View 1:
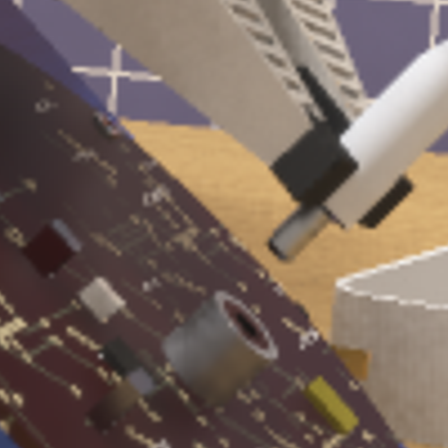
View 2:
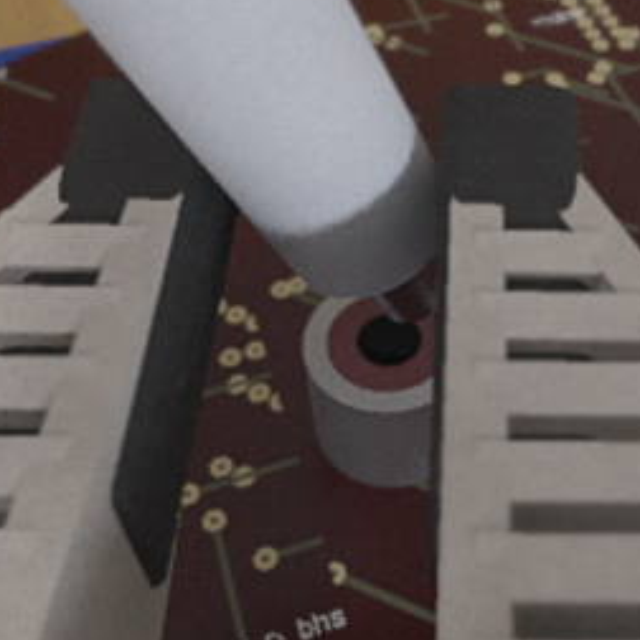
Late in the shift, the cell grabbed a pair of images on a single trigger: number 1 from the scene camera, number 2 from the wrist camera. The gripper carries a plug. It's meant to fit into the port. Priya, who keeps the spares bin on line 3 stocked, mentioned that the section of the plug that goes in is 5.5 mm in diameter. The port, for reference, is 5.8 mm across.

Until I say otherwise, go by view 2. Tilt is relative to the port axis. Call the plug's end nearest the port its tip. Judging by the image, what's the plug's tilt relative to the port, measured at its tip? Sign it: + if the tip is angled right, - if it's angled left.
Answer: 17.4°

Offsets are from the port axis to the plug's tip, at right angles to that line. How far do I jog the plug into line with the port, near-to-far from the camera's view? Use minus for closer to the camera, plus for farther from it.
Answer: +4.9 mm

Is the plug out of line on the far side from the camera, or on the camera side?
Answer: On the camera side, 4.9 mm.

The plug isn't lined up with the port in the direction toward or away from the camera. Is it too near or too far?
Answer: Too near

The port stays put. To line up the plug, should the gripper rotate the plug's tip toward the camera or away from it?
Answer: Rotate the tip 9.7° toward the camera.

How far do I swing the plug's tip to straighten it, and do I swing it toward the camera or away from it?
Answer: 9.7°, toward the camera

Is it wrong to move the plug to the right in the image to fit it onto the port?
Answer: Yes
